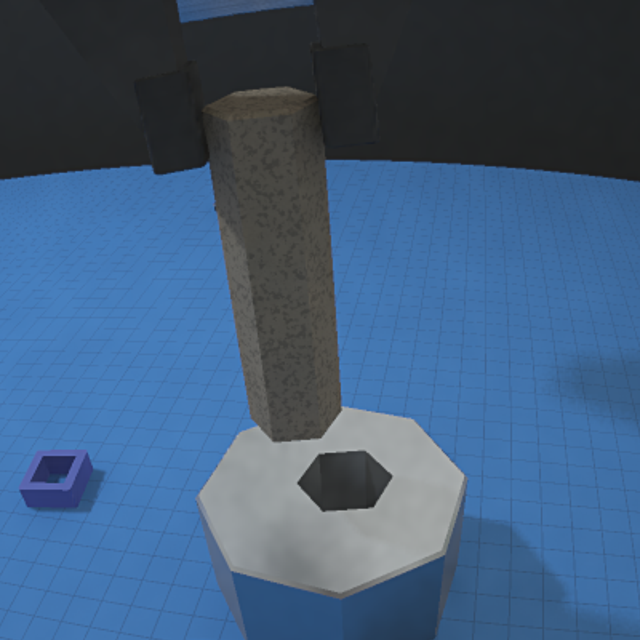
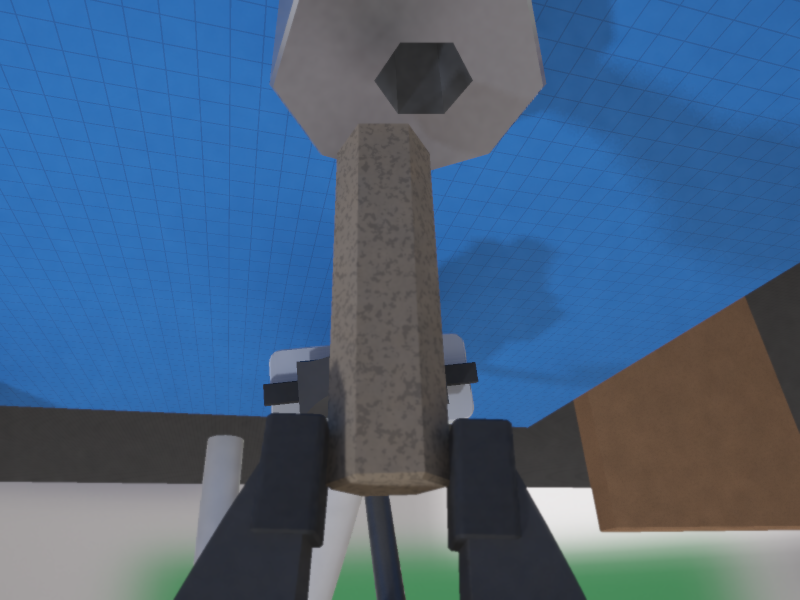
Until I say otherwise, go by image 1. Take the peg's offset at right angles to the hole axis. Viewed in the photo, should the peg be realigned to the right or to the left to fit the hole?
Right
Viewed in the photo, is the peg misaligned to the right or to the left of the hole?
Left
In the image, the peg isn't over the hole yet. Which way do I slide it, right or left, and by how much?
Right, 11.8 mm
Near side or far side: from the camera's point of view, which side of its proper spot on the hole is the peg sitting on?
Near side
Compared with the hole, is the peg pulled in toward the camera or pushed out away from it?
Pulled in
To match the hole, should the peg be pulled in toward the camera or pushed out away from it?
Pushed out
